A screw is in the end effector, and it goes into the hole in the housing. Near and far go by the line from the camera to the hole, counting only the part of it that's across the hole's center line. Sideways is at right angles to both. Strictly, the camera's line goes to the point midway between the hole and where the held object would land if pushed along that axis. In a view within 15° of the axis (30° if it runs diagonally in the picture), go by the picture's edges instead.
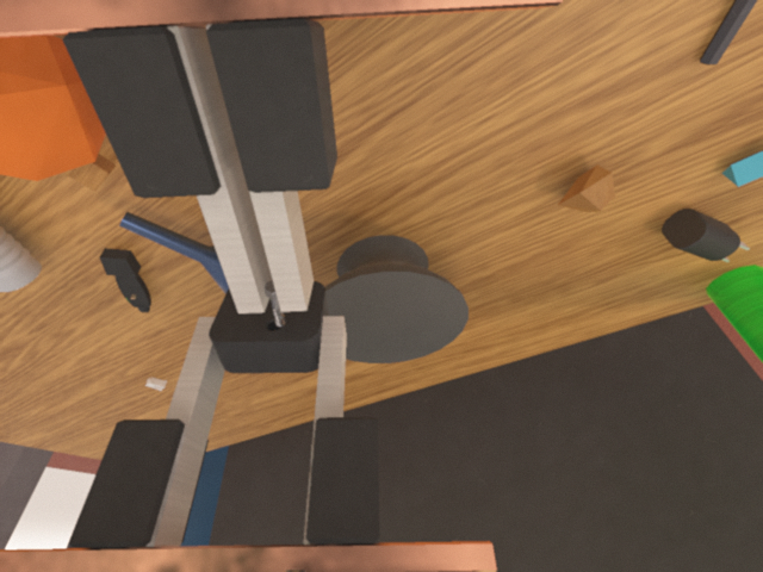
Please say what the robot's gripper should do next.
Swing the screw's tail end 13 degrees further from the camera, pivoting on its tip. Shift the screw 2.1 mm to the left and 1.0 mm further from the camera. Then slide it straight in.
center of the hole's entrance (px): (274, 324)
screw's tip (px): (280, 322)
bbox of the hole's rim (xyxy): [267, 319, 280, 329]
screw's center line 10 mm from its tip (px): (277, 304)
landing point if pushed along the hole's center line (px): (281, 325)
